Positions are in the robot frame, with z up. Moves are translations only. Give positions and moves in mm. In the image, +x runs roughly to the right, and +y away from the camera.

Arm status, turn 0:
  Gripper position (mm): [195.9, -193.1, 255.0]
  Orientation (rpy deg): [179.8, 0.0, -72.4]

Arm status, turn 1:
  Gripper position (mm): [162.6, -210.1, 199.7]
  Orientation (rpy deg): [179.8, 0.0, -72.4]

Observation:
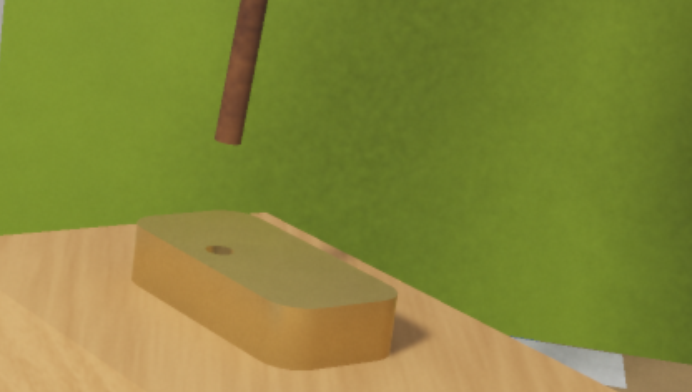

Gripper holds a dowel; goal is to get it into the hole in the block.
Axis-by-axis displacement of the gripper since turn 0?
[-33.3, -17.0, -55.3]
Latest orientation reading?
[179.8, 0.0, -72.4]
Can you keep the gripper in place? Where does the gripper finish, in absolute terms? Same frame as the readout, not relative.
[162.6, -210.1, 199.7]
